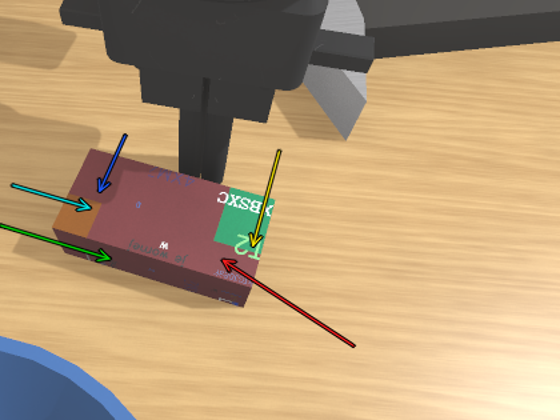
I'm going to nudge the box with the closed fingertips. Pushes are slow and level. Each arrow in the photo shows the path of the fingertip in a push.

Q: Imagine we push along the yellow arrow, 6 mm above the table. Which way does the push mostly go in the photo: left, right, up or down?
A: down

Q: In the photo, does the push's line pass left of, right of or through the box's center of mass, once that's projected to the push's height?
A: Right of it

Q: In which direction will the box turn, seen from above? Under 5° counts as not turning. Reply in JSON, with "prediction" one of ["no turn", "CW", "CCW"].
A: {"prediction": "CW"}
